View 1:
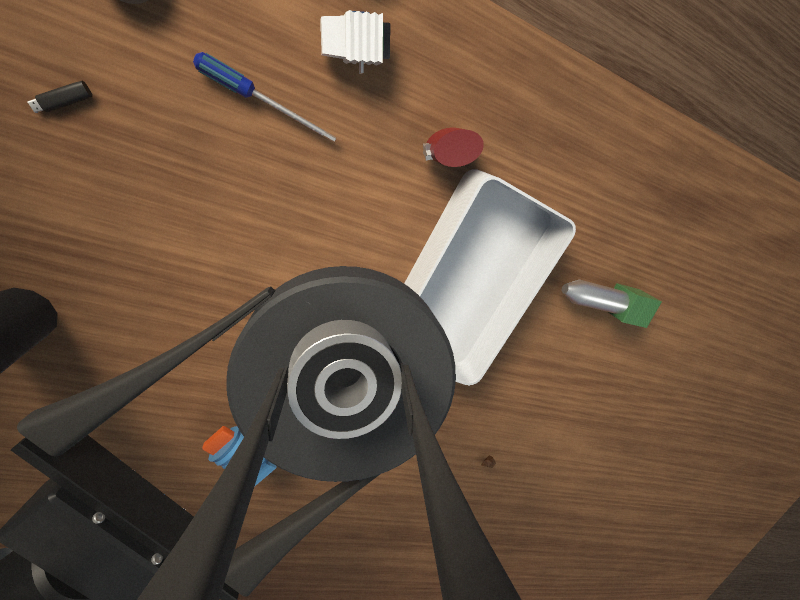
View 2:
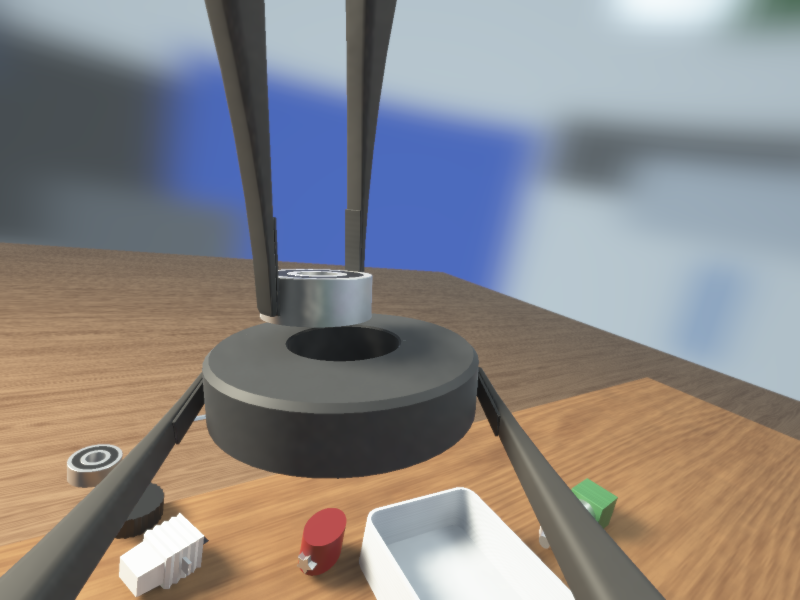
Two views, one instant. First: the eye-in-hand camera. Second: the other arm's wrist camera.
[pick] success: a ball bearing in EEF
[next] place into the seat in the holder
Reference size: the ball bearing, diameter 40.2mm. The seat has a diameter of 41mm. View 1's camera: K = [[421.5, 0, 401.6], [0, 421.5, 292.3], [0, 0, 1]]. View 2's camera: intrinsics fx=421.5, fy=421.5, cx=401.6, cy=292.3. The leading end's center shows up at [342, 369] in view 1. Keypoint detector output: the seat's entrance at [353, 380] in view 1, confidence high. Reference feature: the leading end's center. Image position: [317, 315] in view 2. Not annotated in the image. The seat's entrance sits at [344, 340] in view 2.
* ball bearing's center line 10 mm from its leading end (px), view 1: [344, 381]
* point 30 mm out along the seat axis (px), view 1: [356, 421]
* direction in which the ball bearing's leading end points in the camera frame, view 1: [-0.21, -0.24, 0.95]
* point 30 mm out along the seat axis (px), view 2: [344, 260]
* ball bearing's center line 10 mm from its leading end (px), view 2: [317, 289]
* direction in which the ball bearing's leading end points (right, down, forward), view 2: [-0.04, 0.99, 0.13]
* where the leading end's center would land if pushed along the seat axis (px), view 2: [317, 338]
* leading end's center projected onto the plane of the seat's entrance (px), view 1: [342, 359]

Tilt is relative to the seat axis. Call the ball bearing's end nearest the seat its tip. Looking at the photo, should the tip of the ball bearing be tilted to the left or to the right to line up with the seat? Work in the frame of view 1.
To the right.

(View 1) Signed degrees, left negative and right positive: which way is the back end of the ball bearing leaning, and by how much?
+4°

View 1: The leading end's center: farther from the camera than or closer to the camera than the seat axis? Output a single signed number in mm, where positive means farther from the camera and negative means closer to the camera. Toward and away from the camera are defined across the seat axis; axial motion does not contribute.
-10

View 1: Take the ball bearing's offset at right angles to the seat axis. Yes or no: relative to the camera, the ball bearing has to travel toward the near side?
No

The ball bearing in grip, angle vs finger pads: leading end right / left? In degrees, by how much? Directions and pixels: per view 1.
7° left

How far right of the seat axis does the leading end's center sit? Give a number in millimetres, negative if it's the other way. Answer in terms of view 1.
-4

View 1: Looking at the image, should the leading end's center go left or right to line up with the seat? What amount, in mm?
4 mm right

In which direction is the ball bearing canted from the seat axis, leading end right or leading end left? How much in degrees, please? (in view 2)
1° left
